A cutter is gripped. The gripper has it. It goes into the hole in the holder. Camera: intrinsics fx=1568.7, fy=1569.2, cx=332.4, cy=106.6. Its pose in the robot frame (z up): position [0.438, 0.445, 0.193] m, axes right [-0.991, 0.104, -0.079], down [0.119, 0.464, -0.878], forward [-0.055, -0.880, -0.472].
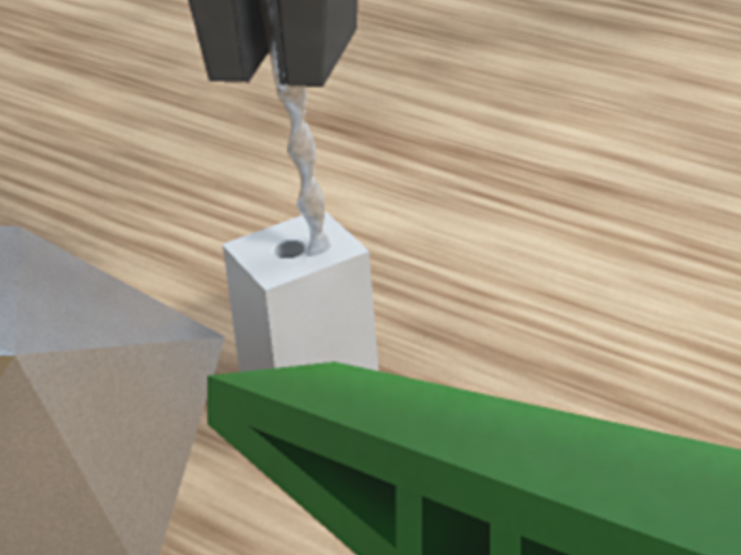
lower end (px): [318, 250]
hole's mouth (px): [289, 248]
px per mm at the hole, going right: 5.4
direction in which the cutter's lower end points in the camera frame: [0.12, 0.78, 0.61]
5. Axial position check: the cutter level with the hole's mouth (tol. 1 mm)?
yes
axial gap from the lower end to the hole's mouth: 0.5 mm
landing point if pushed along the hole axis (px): [319, 252]
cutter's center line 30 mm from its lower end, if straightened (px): [304, 106]
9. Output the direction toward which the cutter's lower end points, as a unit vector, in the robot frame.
[-0.06, -0.16, -0.98]
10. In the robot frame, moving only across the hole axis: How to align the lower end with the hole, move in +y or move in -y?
-y
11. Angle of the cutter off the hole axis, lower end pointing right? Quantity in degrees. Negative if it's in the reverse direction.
+3
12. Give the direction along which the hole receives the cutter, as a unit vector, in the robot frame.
[0.00, 0.00, -1.00]
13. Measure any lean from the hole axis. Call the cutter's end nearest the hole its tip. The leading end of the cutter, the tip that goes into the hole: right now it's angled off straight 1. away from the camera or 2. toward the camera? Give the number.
1
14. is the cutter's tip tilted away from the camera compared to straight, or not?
yes
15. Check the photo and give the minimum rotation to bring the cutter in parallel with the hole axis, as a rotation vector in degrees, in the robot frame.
[9, -3, 0]
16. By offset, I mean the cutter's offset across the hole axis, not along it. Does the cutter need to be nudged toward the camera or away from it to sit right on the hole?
Away from it
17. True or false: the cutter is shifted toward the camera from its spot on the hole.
True
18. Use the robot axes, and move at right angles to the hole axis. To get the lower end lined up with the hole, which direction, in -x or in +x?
+x
